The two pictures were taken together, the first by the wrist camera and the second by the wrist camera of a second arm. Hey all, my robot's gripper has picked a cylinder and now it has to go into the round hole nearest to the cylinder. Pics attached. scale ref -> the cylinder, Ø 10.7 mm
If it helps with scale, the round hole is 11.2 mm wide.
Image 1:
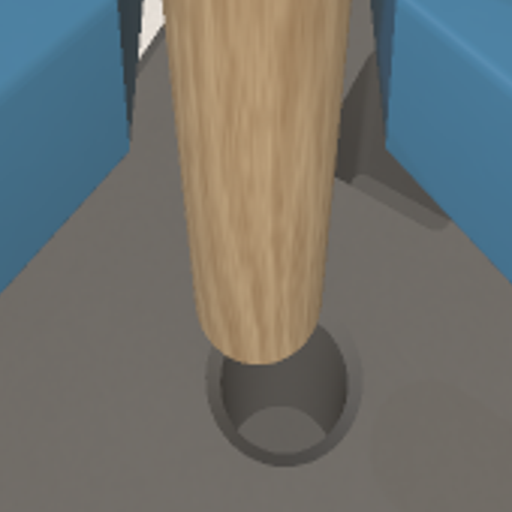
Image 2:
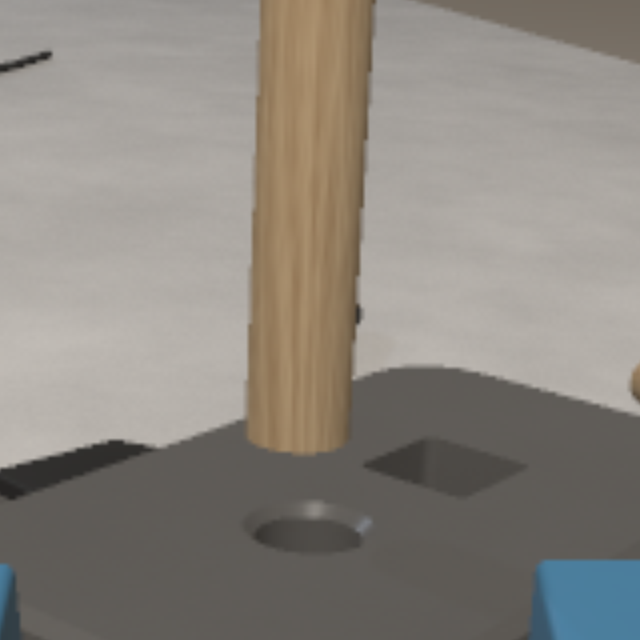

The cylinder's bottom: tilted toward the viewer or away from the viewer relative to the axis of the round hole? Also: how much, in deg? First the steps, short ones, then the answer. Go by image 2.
If it were straight, the cylinder would be seen about 70° from end-on
It's seen about 70° from end-on
Its upper end leans 70 - 70 = 0°
Answer: 0°
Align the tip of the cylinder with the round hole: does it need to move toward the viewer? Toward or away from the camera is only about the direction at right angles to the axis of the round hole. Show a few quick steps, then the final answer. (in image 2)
Image 2: bottom at (297, 435), round hole at (308, 526)
Image 1: bottom at (258, 295), round hole at (284, 376)
Let g be the gap along the axis, d the offset away from image 2's camera, and s the offset to the right in image 2
s ≈ -1.7 mm
In image 2 it looks 9.4 mm out along the axis: 0.92 g + 0.39 d = 9.4
In image 1 it looks 5.9 mm out along the axis: 0.26 g + 0.95 d + 0.19 s = 5.9
Solving: g = 8.4 mm, d = 4.2 mm
Answer: yes
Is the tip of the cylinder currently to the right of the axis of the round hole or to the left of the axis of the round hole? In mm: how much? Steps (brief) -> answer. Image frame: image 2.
Bottom at (297, 435), round hole at (308, 526)
Gap along the axis ≈ 8.4 mm
Pushed straight in, it lands at (293, 510)
Its miss has a component of 16.0 px to the left
Scale that way ≈ 9.66 px/mm
Offset = 16.0 / 9.66 = 1.7 mm
Answer: left, 1.7 mm
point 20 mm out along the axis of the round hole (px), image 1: (287, 297)
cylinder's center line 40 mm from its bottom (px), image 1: (257, 73)
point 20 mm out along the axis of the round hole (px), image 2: (318, 339)
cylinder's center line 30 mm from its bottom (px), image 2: (311, 142)
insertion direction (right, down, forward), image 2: [-0.04, 0.93, 0.36]
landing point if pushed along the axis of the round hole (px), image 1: (258, 327)
